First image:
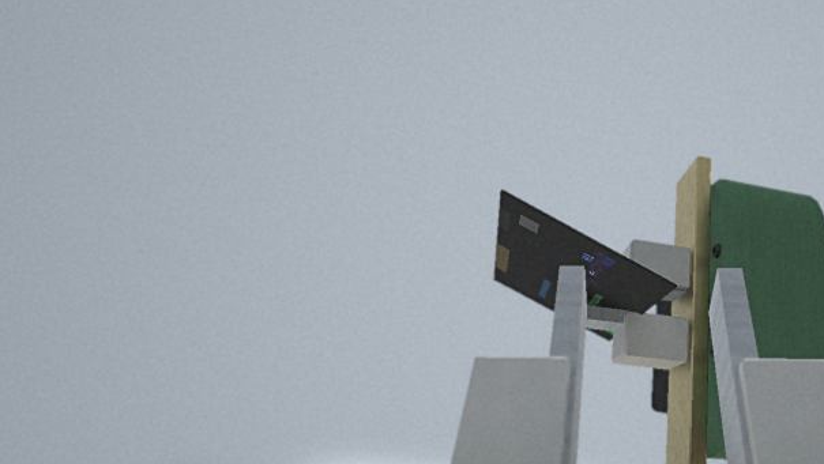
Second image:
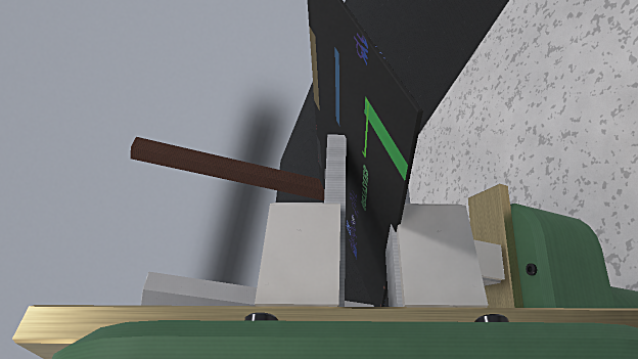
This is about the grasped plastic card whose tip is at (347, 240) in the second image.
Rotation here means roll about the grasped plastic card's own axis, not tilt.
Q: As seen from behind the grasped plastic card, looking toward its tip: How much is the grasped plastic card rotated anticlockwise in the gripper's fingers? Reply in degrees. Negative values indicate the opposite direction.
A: +22
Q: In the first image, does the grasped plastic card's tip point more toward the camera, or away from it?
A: toward
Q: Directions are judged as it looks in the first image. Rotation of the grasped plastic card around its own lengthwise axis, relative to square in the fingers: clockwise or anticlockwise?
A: clockwise
